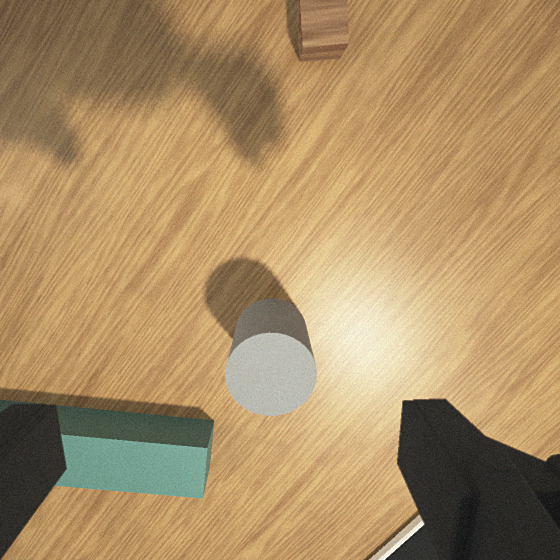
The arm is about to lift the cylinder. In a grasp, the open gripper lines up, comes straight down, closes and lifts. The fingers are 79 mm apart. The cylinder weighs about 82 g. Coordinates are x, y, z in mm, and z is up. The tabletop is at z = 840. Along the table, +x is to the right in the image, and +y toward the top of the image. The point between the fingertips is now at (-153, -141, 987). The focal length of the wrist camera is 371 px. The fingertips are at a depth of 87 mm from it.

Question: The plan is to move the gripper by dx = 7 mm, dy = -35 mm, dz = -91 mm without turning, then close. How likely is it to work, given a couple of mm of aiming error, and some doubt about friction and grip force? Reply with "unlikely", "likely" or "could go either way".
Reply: could go either way

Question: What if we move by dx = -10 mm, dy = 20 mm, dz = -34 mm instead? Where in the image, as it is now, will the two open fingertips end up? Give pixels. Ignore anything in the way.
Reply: (81, 309) and (336, 307)
